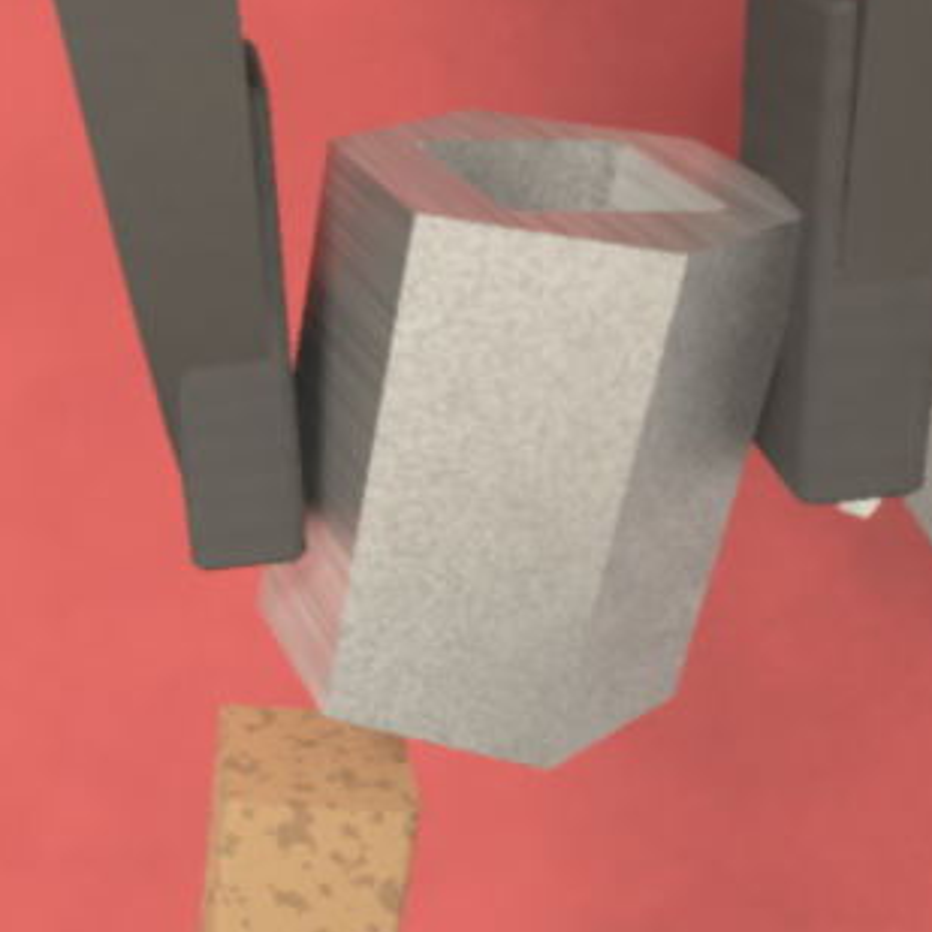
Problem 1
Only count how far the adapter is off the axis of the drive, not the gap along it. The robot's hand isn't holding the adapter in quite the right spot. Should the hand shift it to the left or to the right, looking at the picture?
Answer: It should shift it to the left.
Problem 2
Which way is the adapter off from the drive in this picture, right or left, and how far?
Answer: Right, 8.2 mm
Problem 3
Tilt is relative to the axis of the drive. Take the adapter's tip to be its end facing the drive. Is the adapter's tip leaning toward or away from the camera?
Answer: It's leaning away from the camera.
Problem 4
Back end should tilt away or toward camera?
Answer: away
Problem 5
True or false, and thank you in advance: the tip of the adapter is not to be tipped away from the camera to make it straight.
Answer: True
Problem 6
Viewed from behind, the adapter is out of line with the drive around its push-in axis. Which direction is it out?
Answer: Counterclockwise
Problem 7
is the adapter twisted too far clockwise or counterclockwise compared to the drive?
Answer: counterclockwise
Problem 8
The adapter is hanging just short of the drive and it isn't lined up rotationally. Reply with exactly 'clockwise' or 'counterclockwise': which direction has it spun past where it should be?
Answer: counterclockwise
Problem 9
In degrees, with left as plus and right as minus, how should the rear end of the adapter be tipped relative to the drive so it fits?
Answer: +3°
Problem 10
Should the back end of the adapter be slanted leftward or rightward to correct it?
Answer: It should be slanted leftward.
